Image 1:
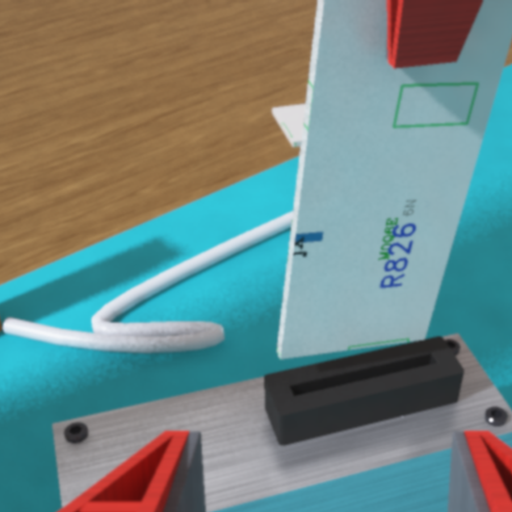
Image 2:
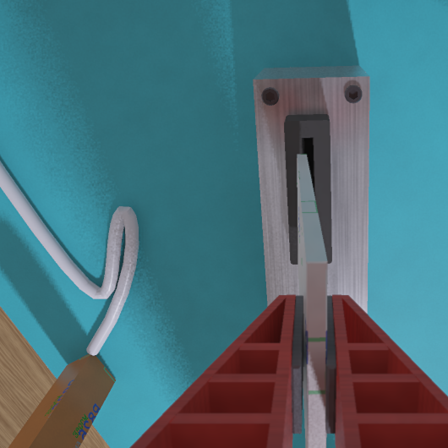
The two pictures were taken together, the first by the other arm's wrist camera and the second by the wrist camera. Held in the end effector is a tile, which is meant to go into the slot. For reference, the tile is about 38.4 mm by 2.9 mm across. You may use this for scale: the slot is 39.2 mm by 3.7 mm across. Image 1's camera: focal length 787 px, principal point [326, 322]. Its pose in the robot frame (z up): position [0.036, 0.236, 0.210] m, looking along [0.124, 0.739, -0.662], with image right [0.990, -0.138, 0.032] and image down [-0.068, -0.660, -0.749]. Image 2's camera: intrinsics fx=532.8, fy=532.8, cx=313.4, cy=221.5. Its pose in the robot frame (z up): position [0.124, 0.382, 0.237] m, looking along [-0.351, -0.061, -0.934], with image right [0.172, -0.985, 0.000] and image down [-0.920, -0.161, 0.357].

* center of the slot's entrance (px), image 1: [365, 373]
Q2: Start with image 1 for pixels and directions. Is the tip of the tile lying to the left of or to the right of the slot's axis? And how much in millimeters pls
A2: 4 mm left
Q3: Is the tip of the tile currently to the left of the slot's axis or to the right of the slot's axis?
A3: left
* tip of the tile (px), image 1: [352, 345]
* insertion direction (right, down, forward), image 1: [-0.03, 0.75, 0.66]
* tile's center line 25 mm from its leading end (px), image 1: [368, 267]
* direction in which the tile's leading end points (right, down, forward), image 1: [-0.13, 0.73, 0.67]
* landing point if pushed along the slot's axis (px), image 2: [302, 204]
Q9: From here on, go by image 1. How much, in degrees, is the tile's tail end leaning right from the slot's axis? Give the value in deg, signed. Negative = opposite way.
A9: +5
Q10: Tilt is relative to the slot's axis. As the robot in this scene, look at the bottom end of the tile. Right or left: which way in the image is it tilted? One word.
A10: left
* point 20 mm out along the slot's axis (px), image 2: [308, 216]
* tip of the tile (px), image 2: [302, 213]
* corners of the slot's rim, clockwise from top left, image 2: [301, 137], [313, 137], [316, 249], [305, 249]
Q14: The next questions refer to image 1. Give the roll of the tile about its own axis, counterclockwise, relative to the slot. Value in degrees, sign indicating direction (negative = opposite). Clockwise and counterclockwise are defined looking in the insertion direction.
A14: -1
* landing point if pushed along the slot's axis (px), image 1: [350, 370]
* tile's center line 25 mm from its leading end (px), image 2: [304, 237]
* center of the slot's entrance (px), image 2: [309, 195]
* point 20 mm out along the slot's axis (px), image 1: [370, 314]
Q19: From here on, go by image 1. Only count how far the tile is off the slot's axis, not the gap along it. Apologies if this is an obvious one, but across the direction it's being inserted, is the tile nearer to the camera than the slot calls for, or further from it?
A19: further
